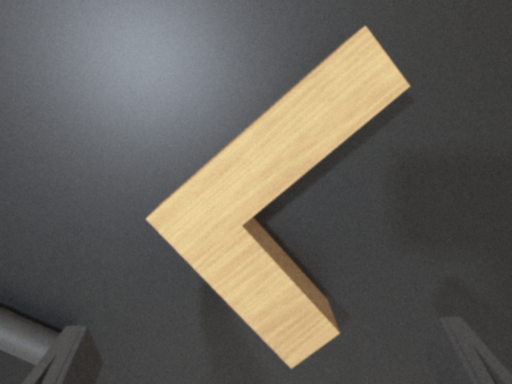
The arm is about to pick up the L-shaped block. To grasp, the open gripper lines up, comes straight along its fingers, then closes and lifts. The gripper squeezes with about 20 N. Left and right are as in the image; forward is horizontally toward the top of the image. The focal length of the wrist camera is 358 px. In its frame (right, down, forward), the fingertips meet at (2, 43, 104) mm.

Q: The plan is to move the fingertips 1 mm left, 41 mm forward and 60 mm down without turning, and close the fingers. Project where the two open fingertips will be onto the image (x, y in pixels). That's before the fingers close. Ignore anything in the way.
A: (146, 170) and (373, 163)

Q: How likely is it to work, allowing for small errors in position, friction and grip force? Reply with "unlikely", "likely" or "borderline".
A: likely

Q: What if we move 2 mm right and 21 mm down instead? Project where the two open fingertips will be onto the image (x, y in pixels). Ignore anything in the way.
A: (126, 306) and (407, 299)

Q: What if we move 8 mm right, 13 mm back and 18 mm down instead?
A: (144, 344) and (424, 338)

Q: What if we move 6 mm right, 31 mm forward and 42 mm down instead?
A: (151, 202) and (402, 195)
